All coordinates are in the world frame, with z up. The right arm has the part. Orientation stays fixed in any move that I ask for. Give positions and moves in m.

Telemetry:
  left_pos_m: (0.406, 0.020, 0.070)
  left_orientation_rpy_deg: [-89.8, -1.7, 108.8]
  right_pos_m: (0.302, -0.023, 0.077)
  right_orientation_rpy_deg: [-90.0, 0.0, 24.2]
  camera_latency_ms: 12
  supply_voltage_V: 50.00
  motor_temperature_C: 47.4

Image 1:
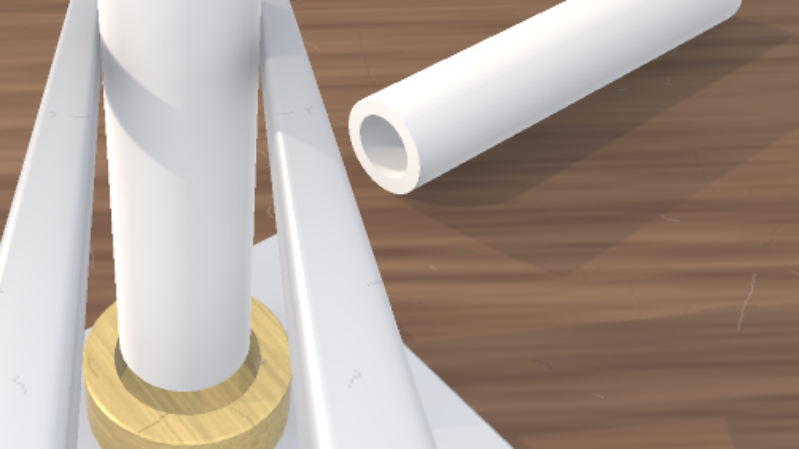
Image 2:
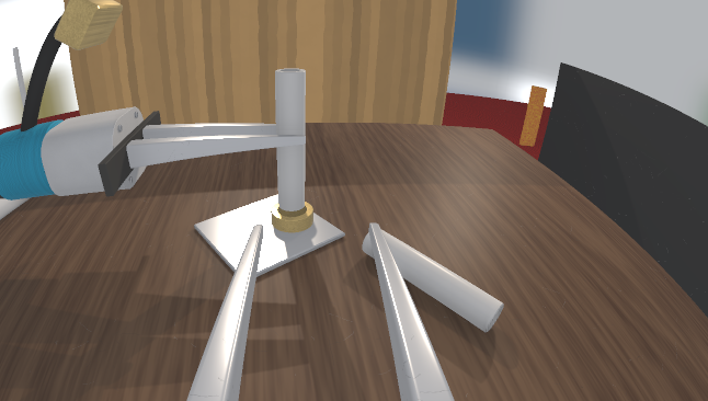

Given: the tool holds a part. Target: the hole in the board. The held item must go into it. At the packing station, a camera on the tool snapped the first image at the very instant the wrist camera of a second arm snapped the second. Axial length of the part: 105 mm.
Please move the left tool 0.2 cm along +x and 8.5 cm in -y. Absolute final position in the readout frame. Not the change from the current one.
(0.408, -0.065, 0.070)
